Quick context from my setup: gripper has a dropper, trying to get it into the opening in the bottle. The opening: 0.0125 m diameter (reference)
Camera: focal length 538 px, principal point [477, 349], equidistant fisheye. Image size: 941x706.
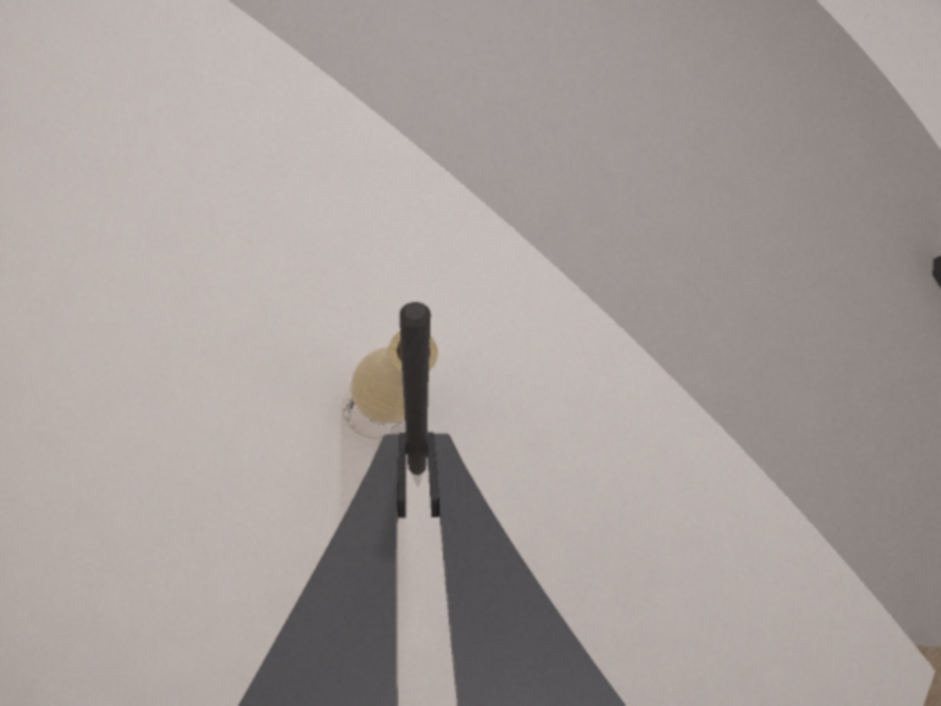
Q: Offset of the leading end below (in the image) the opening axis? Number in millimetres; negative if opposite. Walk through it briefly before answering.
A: Leading end at [417, 485], opening at [413, 351]
Gap along the axis ≈ 6.7 mm
Pushed straight in, it lands at [413, 486]
Its miss has a component of 135.4 px toward the bottom of the picture
Scale that way ≈ 2.87 px/mm
Offset = 135.4 / 2.87 = 47.2 mm
Answer: 47.2
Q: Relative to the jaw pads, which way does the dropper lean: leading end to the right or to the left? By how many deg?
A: 0 degrees
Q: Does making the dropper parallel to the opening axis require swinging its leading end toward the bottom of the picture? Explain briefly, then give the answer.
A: Leading end at [417, 485]
50 mm back along its center line: [416, 419]
If it were straight, that would be at [463, 474]
The difference has a component of 54.7 px toward the top of the picture
At about 4.17 px/mm, that's 54.7 / 4.17 = 13.1 mm
Its top leans asin(13.1 / 50) = 15° that way, so its leading end points toward the bottom of the picture
Answer: no
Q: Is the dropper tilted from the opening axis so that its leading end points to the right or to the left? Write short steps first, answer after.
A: Leading end at [417, 485]
50 mm back along its center line: [416, 419]
If it were straight, that would be at [463, 474]
The difference has a component of 44.8 px to the left
At about 4.09 px/mm, that's 44.8 / 4.09 = 11.0 mm
Its top leans asin(11.0 / 50) = 13° that way, so its leading end points to the right
Answer: right
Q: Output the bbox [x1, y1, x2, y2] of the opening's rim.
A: [396, 334, 430, 368]
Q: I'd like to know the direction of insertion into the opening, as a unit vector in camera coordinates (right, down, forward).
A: [-0.32, 0.29, 0.90]
